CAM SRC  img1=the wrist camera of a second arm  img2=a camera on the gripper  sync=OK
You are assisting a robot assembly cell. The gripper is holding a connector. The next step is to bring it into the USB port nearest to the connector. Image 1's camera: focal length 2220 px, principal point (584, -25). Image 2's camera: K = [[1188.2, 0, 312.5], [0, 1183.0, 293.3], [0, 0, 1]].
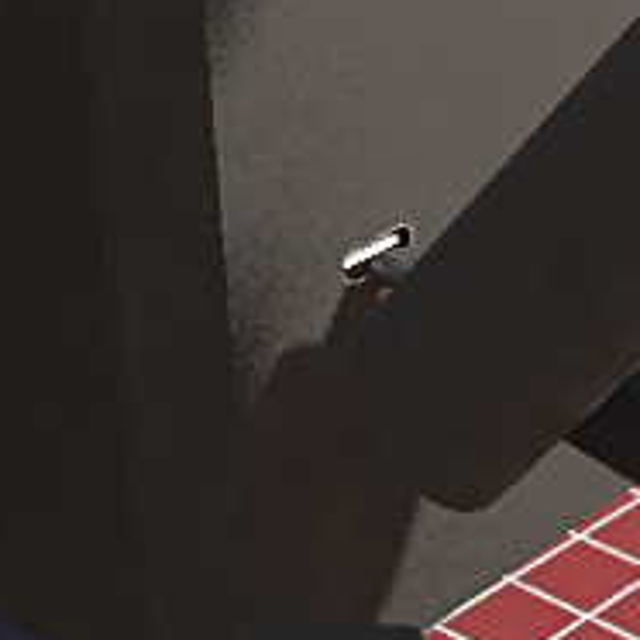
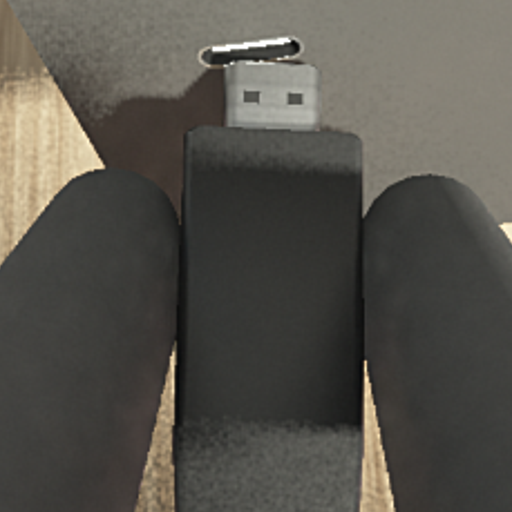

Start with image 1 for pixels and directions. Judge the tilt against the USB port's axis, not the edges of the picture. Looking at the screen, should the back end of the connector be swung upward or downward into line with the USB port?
upward
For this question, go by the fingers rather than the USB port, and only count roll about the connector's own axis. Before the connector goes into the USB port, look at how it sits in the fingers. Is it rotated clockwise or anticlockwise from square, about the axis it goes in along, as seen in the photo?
It's rotated clockwise from square.
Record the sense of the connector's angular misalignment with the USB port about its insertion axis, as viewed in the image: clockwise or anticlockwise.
clockwise
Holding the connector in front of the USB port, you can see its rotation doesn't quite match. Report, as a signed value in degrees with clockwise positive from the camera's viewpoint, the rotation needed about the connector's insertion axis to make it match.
-12.6 degrees
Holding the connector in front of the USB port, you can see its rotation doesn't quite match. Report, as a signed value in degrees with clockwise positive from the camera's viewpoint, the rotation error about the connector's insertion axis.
+12.6 degrees
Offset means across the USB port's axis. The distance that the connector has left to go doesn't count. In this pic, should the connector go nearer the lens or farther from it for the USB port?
Nearer
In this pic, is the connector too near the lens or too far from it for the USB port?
Too far
